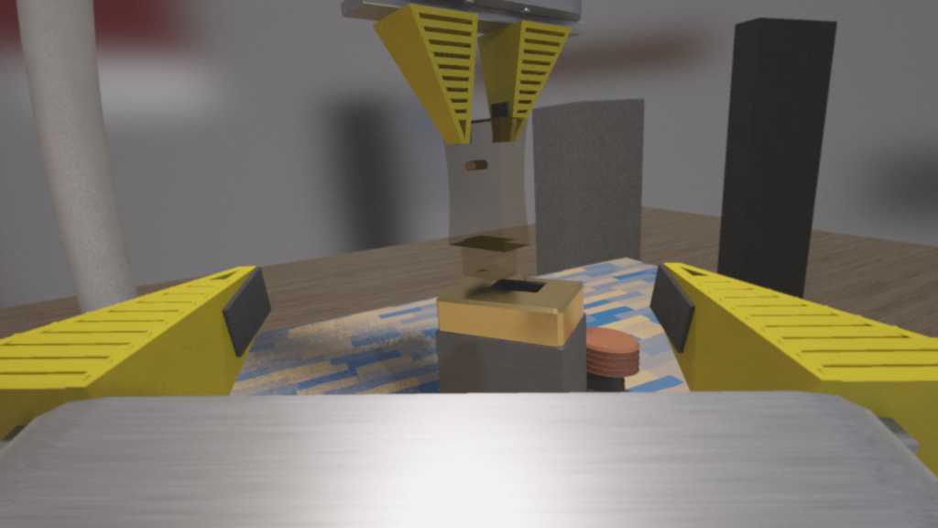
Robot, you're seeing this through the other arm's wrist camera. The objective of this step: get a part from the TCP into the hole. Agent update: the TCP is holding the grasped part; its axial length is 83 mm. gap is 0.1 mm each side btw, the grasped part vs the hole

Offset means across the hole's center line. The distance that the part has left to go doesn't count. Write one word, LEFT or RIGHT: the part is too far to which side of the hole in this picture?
LEFT
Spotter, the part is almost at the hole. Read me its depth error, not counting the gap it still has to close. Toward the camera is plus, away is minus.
-7.2 mm
